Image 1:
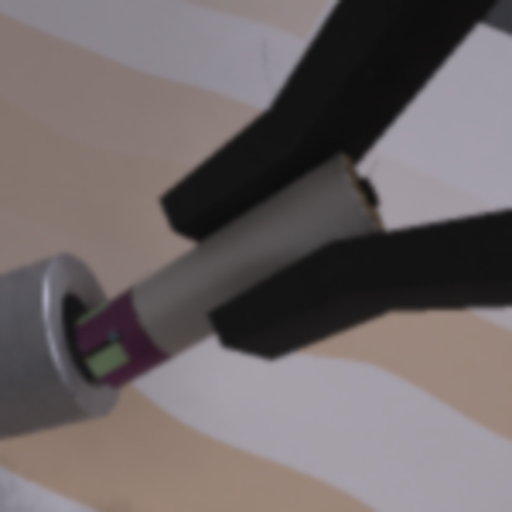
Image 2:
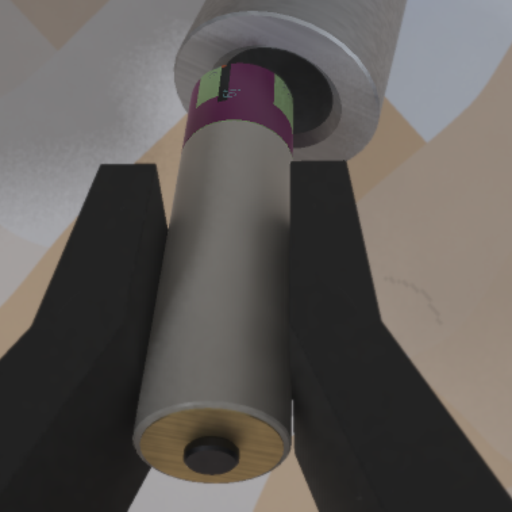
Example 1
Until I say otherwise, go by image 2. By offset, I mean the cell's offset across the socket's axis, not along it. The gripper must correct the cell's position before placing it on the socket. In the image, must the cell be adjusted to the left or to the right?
To the right
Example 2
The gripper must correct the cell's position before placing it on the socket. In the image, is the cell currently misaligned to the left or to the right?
To the left
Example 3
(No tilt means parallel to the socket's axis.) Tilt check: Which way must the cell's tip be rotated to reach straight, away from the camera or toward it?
The tip must be rotated 9° toward the camera.
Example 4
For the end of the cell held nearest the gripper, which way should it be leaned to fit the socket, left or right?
left
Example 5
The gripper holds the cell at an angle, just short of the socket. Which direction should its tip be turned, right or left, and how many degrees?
Right, 11 degrees
